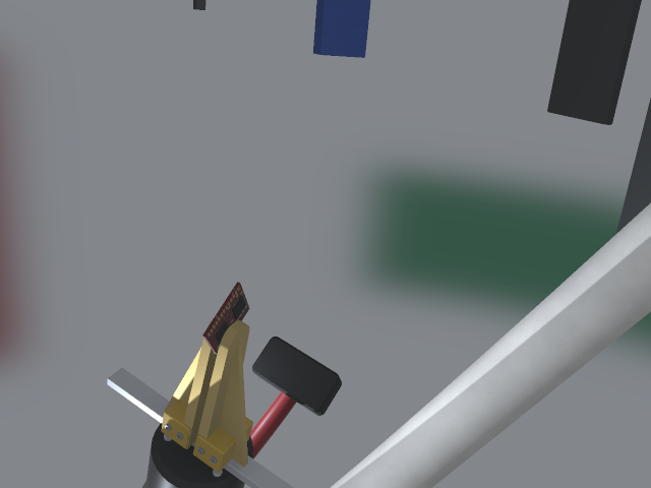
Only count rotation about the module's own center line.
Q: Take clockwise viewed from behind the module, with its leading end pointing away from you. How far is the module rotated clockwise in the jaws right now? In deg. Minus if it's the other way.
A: 4
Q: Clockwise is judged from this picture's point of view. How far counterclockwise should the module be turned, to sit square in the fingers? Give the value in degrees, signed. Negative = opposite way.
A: -4
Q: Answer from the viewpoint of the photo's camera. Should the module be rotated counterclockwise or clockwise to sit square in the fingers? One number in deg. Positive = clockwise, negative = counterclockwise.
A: 4
